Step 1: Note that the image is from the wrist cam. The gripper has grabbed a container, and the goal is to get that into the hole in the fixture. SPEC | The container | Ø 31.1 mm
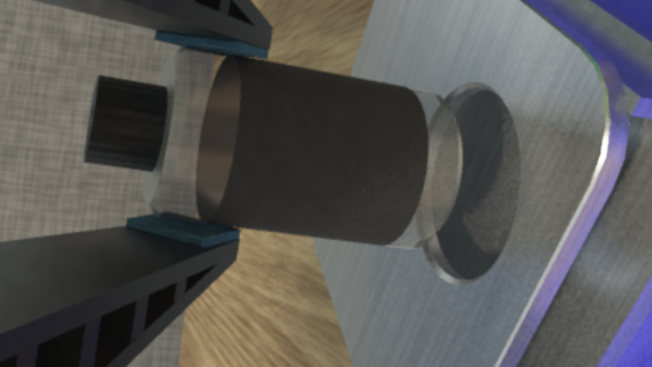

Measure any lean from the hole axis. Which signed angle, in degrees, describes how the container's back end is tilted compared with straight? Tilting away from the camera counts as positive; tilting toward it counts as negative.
-2°
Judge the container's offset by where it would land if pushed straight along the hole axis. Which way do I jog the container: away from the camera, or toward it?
toward
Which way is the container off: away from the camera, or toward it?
away
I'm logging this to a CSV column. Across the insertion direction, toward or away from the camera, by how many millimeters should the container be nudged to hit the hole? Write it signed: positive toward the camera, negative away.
4.3
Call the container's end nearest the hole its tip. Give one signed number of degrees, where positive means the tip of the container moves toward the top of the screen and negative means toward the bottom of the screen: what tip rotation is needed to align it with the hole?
2
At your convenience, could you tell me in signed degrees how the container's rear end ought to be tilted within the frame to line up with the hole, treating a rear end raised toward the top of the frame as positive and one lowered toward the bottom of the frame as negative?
-2°
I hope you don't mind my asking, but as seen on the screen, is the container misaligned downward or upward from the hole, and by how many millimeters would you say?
Upward, 1.3 mm
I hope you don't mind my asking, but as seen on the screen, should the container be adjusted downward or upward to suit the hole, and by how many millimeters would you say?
Downward, 1.3 mm
